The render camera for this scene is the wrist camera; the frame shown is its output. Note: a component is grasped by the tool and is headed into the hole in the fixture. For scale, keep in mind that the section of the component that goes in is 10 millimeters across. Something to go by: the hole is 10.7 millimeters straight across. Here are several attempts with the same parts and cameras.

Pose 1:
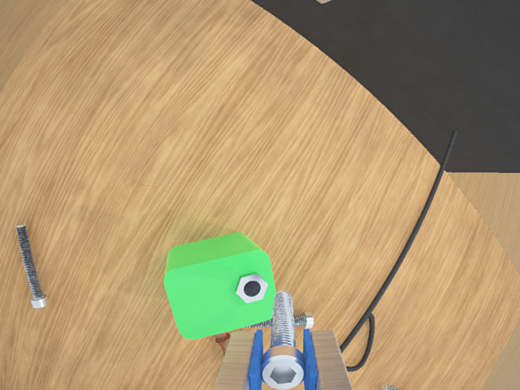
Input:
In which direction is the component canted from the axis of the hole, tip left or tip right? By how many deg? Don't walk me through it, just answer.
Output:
19.5° right

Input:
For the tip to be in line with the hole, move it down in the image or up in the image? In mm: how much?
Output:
1 mm down

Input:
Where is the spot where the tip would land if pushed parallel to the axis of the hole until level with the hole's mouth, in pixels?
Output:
(270, 285)

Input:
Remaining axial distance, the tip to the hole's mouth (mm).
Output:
21 mm

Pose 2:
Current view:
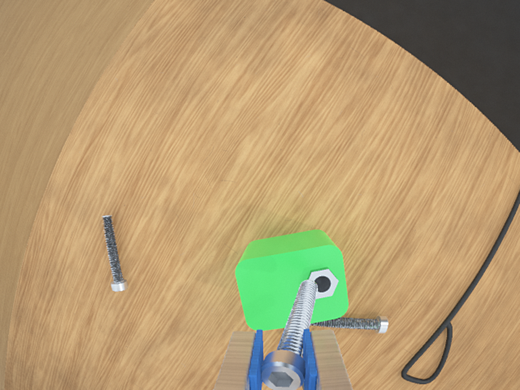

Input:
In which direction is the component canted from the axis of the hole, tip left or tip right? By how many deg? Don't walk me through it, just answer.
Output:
14.5° right

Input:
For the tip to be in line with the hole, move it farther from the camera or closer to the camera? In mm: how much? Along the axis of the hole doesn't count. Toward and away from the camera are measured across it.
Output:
7 mm farther

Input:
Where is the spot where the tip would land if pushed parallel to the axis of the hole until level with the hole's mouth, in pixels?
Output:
(306, 277)

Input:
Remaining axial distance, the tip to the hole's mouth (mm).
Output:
16 mm

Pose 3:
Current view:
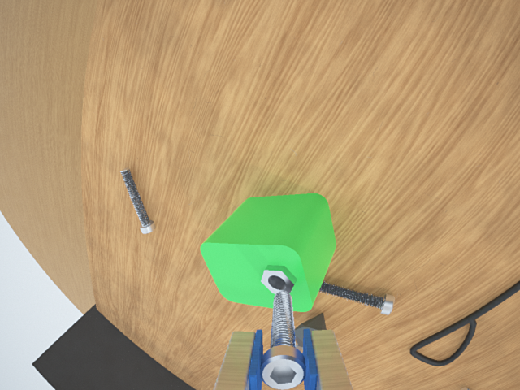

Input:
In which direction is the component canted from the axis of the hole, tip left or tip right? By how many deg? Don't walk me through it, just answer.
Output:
10.0° left

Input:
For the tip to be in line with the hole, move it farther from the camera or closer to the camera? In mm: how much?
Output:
6 mm closer

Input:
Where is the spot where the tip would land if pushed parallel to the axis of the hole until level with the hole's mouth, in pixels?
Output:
(284, 295)

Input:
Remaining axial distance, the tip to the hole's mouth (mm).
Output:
3 mm

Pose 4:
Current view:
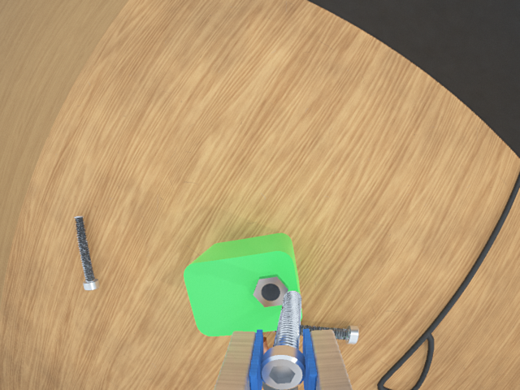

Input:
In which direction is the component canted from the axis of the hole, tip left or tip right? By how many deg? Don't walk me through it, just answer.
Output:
3.4° right

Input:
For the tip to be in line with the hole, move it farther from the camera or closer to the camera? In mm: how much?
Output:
1 mm closer

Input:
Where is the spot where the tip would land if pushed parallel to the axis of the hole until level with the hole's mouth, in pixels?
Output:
(292, 295)

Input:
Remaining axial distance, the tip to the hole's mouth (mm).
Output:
5 mm

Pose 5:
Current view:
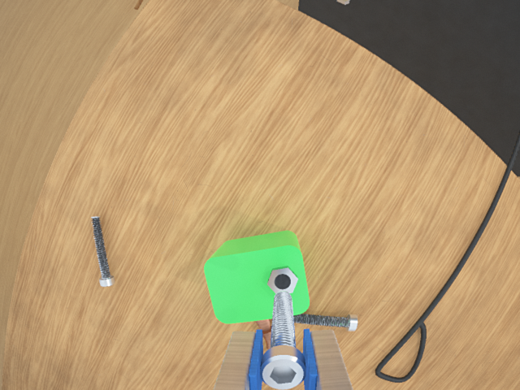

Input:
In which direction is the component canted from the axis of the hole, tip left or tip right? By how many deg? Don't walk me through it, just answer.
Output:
0.0°

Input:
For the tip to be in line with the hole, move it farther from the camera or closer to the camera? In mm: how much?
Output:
0 mm

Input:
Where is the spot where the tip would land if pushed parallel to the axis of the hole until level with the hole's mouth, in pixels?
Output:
(282, 281)

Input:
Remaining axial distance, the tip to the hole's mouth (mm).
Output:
28 mm

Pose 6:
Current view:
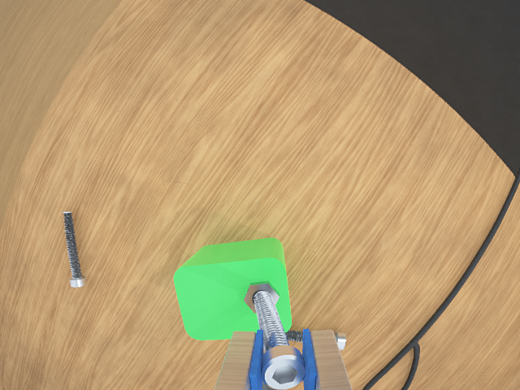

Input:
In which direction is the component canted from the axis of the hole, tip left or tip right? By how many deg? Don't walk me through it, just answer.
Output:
8.8° left

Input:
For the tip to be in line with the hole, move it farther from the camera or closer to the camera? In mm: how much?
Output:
2 mm farther

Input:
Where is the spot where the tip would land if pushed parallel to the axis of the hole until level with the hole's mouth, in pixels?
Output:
(263, 296)

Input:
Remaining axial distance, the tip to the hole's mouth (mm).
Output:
3 mm
